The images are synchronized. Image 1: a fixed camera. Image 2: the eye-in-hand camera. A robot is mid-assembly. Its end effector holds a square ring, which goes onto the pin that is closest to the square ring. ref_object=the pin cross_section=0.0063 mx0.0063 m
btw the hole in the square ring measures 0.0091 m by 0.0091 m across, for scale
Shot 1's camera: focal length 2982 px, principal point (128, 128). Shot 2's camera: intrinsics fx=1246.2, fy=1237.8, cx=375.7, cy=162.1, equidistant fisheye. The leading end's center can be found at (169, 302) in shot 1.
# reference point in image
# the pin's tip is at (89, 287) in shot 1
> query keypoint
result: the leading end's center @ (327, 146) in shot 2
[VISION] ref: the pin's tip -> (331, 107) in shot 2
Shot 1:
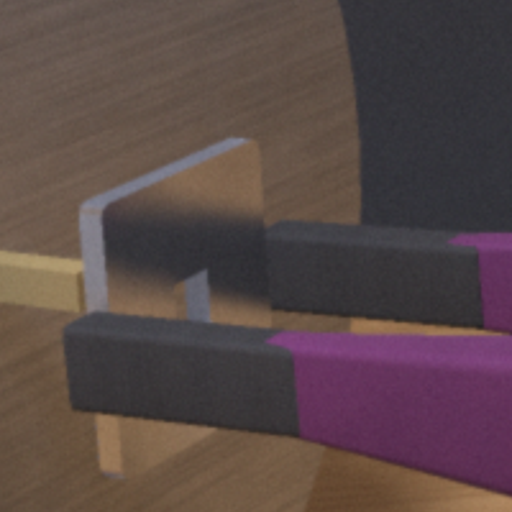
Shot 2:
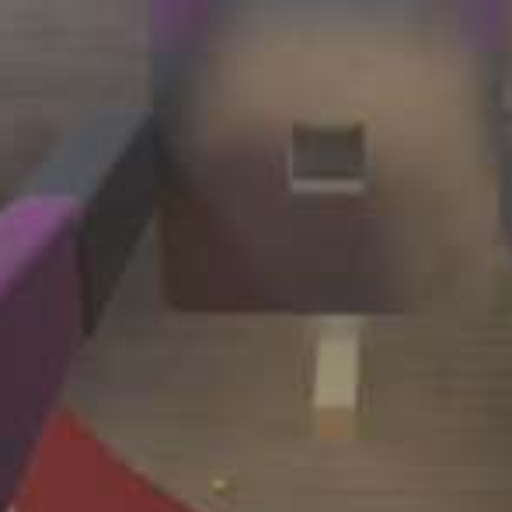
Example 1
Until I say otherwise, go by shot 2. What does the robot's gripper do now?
It's lined up and straight, so push it straight on.
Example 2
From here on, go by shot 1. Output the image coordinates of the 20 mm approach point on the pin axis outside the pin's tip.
(196, 301)
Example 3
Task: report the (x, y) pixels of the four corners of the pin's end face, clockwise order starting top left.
(76, 273), (99, 262), (102, 301), (79, 312)
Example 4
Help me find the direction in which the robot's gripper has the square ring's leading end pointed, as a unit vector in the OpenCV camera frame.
[-0.82, -0.07, 0.57]
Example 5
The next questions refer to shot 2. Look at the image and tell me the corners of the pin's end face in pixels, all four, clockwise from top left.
(308, 85), (354, 85), (354, 129), (309, 128)
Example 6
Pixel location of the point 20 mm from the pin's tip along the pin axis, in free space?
(326, 153)
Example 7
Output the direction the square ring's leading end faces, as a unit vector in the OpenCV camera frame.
[0.00, -0.32, 0.95]
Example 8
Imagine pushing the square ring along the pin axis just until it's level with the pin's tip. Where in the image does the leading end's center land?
(331, 113)
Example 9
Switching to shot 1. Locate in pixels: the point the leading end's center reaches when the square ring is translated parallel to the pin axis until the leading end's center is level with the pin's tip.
(90, 292)
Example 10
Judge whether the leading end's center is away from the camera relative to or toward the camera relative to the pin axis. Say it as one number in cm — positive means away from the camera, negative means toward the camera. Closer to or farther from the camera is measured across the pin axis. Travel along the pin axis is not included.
0.03
